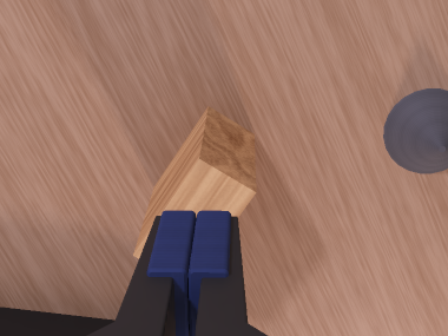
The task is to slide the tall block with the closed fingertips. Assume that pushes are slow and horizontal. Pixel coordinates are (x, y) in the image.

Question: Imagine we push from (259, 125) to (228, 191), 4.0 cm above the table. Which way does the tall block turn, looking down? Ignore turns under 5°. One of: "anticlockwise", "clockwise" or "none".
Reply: clockwise
